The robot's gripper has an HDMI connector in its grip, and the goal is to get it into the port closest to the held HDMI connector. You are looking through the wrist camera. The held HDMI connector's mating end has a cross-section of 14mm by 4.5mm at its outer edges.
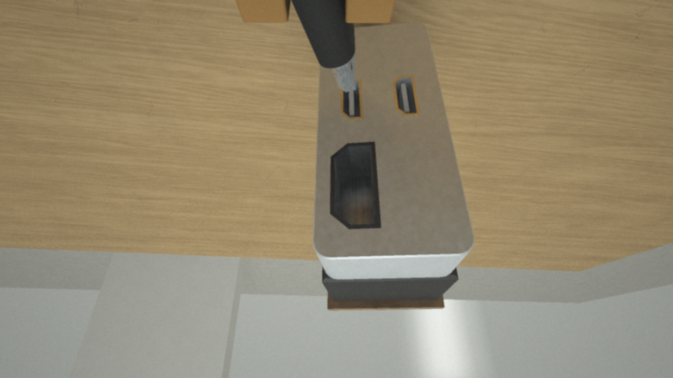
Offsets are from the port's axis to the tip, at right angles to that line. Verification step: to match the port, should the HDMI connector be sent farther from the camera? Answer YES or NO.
YES
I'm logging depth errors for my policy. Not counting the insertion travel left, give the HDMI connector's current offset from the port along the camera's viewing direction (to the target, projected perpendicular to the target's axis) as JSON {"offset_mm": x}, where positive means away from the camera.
{"offset_mm": -1}
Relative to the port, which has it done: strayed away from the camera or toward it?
toward
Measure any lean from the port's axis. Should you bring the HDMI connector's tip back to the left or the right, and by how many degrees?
The left, 12°
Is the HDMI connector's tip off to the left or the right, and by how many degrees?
The right, 12°
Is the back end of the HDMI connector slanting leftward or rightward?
It slants leftward.
